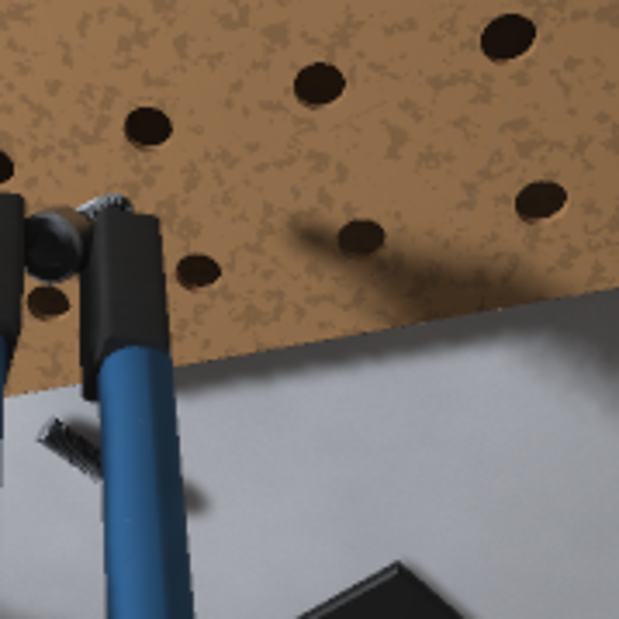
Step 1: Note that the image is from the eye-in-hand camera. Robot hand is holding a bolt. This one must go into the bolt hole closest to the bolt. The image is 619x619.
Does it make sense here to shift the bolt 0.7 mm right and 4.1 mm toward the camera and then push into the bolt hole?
Not yet. Tilt the bolt's tail end 17 degrees right and 12 degrees away from the camera, pivoting on its leading end. Then make that move, and push it straight in.
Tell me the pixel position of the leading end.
(115, 212)
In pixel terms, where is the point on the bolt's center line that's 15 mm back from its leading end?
(72, 235)
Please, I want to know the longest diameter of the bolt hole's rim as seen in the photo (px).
49
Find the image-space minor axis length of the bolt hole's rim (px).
44
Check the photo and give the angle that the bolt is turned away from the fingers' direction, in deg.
38
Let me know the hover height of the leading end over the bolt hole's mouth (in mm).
19.4
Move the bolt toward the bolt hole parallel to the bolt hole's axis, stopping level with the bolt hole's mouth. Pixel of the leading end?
(136, 151)
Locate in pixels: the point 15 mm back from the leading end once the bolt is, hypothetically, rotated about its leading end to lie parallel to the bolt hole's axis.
(97, 268)
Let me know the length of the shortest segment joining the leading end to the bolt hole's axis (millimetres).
4.2
